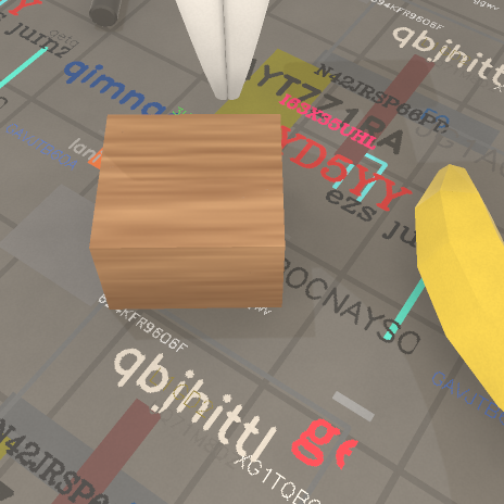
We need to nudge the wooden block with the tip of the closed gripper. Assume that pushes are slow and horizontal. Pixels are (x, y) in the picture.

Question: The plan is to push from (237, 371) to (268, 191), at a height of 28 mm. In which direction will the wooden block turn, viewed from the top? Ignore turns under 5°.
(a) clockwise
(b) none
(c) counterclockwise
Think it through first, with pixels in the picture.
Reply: In the picture, it goes mostly up.
The center of mass is at (195, 211). Projected to the push's height, it's at (193, 196).
The push's line passes right of the center of mass.
Pushing up, right of the center of mass, turns it counterclockwise.
Answer: c
